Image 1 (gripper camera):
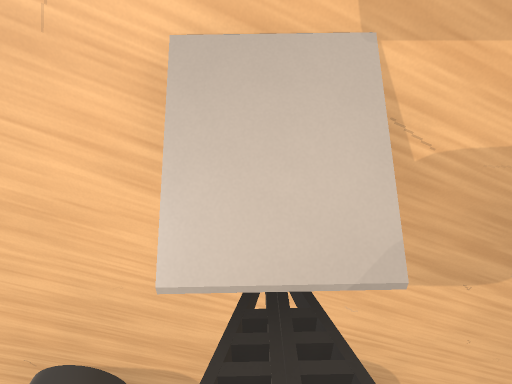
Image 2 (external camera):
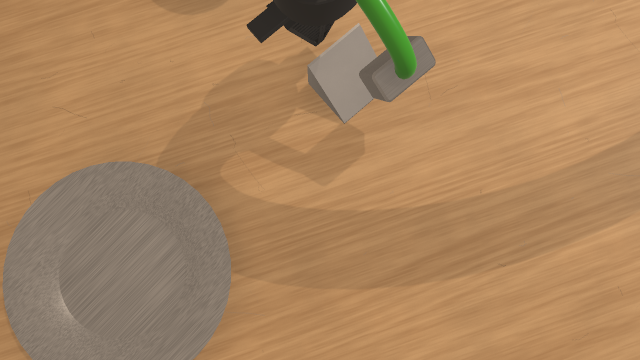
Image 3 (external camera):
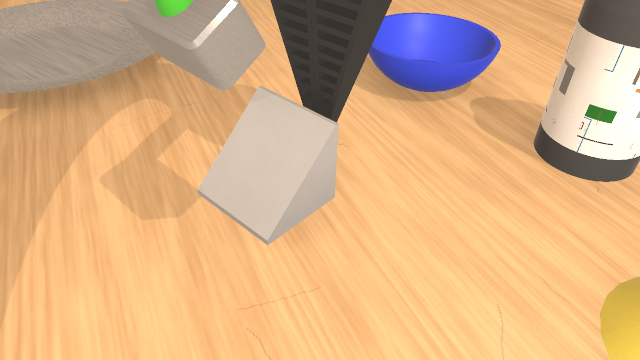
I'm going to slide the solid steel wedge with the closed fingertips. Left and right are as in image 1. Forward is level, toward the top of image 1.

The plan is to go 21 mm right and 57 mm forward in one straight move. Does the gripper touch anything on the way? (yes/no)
yes
